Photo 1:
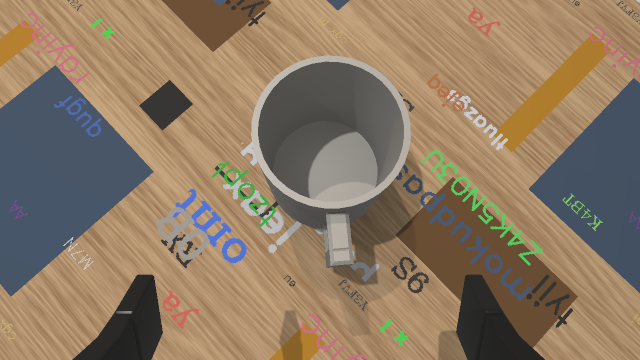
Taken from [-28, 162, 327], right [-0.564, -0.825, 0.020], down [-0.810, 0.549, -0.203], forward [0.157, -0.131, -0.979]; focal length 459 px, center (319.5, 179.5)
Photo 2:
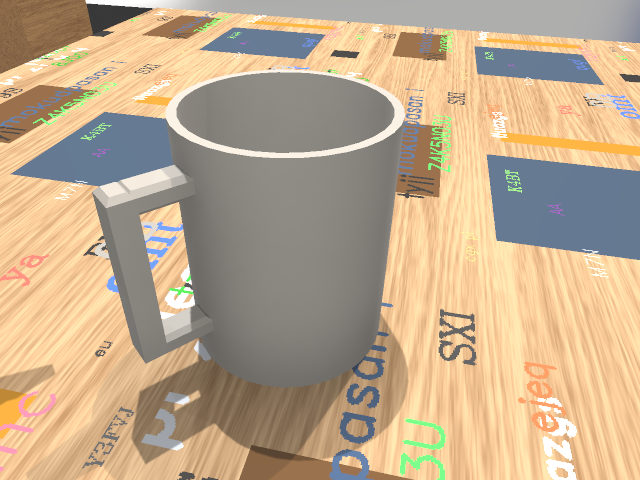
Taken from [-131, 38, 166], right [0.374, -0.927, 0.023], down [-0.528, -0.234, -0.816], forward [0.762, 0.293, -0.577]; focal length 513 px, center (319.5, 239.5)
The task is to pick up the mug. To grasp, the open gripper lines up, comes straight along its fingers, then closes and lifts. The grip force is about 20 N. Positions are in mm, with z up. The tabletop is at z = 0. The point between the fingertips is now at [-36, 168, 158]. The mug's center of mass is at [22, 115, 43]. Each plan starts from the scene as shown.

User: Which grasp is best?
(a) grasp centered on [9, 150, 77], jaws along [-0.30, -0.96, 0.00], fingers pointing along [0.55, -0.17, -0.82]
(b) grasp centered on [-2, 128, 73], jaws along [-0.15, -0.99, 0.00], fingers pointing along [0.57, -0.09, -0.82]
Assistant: (b)
